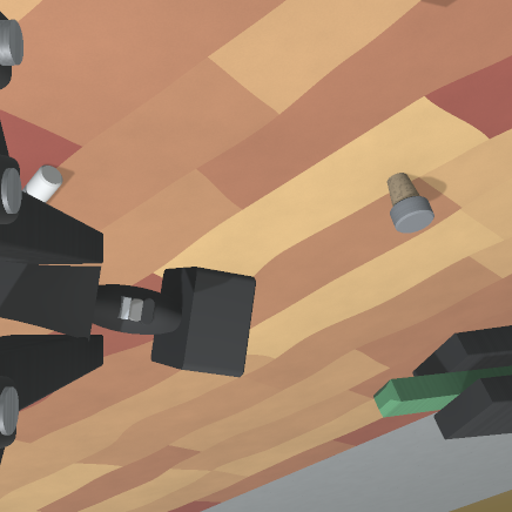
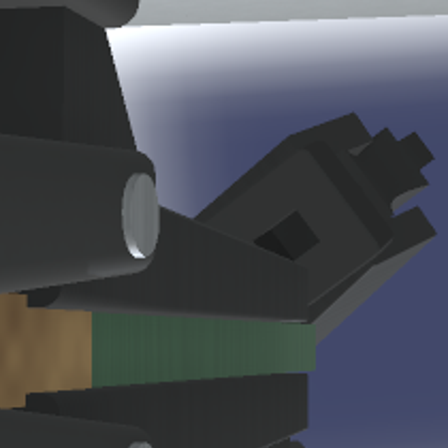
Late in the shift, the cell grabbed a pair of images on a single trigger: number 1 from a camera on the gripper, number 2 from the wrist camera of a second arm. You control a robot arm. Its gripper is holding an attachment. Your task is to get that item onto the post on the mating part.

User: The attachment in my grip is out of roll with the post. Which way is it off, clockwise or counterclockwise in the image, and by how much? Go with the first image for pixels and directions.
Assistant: Clockwise, by 34.6°.

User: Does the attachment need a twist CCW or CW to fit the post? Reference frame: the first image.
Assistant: It needs a 34.6° twist CCW.

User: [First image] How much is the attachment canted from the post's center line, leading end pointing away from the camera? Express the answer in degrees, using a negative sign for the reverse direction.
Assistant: -6.2

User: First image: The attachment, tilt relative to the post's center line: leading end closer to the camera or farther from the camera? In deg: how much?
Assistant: closer, 6.2°

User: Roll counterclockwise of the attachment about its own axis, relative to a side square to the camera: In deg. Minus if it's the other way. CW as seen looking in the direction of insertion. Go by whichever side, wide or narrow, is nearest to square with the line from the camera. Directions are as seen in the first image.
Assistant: +0.9

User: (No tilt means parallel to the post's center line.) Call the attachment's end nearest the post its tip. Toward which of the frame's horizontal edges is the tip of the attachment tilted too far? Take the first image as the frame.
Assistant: Toward the bottom edge

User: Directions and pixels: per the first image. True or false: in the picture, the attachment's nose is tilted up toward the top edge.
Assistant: False
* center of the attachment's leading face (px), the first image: (230, 324)
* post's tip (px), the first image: (382, 399)
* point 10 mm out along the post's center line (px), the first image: (337, 404)
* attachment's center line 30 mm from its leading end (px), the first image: (52, 297)
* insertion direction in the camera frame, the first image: [0.90, 0.00, 0.45]
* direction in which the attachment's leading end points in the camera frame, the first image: [0.94, 0.18, 0.30]
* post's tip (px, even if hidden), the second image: (287, 347)
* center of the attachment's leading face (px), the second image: (286, 240)
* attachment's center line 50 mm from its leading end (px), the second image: (365, 186)
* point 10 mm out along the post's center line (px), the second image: (311, 347)
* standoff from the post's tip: 30.4 mm
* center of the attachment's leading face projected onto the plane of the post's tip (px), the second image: (211, 220)
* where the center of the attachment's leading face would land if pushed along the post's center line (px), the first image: (375, 315)

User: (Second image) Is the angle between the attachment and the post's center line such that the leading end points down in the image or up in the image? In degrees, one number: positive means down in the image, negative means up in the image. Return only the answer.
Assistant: +13.2
